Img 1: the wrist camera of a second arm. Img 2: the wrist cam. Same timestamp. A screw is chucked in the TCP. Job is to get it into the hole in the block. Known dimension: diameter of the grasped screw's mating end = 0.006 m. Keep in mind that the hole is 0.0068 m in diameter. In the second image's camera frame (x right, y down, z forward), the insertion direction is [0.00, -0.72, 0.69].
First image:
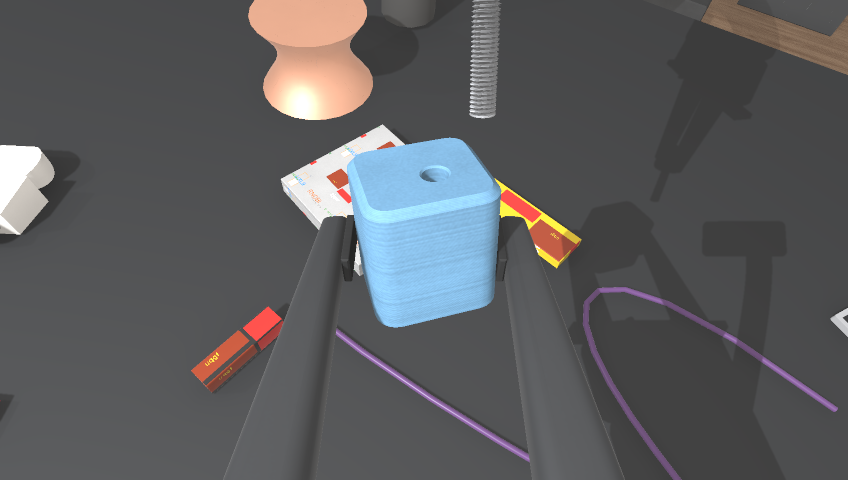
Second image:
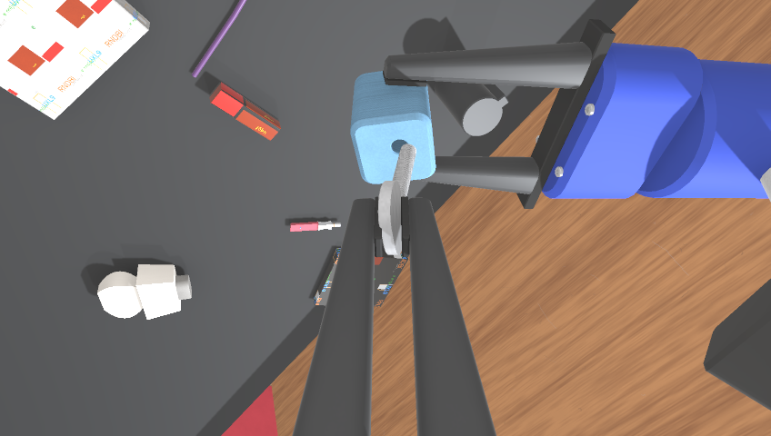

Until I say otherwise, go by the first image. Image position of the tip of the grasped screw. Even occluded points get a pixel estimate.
(482, 114)
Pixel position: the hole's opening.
(435, 173)
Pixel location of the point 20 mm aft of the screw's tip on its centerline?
(486, 17)
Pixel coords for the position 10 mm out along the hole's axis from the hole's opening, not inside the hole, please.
(434, 136)
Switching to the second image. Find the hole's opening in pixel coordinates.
(399, 147)
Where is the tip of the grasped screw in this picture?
(408, 150)
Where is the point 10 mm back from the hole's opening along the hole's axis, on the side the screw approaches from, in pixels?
(400, 163)
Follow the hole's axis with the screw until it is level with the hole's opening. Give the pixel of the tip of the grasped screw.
(407, 124)
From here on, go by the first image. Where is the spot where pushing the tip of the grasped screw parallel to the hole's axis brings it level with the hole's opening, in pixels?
(480, 174)
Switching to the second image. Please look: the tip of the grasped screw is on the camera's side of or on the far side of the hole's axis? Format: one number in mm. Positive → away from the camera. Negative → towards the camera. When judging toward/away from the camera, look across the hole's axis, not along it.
-10
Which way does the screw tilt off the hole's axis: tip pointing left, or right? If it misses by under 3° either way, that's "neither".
Right
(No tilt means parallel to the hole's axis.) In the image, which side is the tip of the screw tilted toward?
Right
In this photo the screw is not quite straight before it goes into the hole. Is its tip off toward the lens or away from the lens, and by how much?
Away from the lens, 3°
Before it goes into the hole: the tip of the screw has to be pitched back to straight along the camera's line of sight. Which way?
Toward the lens
